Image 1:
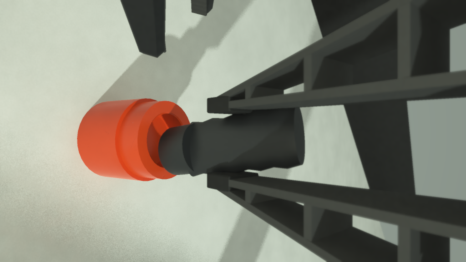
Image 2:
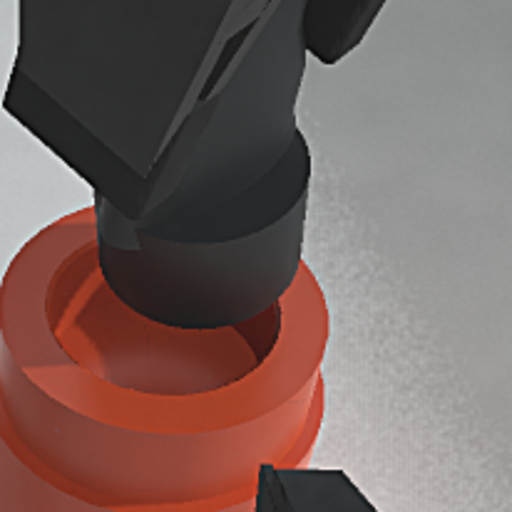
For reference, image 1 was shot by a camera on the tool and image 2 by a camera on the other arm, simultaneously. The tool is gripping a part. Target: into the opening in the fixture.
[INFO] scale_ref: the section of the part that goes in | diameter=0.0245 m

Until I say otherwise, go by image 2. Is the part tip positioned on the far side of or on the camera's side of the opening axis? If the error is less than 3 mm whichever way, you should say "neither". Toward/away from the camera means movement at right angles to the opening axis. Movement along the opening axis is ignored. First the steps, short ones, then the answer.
Image 2: tip at (198, 255), opening at (163, 306)
Image 1: tip at (174, 151), opening at (167, 140)
Let g be the gap along the axis, d the offset away from image 2's camera, and s the offset to the right in image 2
s ≈ 3.5 mm
In image 2 it looks 6.7 mm out along the axis: 0.71 g + 0.7 d - 0.01 s = 6.7
In image 1 it looks 5.7 mm across the axis (down is positive): 0.83 d + 0.55 s = 5.7
Solving: g = 5.0 mm, d = 4.5 mm
Final answer: far side
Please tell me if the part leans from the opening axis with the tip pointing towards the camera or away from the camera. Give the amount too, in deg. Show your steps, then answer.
If it were straight, the part would be seen about 48° from end-on
It's seen about 42° from end-on
Its rear end leans 48 - 42 = 6° towards the camera, so its tip points away from the camera
Final answer: away, 6 deg
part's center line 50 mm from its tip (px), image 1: (262, 139)
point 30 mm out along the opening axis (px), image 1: (214, 140)
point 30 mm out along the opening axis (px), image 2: (188, 105)
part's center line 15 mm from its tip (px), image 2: (200, 165)
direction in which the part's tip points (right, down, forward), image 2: [0.08, 0.55, 0.83]
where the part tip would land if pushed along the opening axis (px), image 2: (194, 284)
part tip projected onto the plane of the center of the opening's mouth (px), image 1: (167, 150)
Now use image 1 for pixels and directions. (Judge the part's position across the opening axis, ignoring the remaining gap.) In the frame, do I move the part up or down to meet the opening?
up
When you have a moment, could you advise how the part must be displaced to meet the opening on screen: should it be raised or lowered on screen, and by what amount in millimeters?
Raised, 5.7 mm
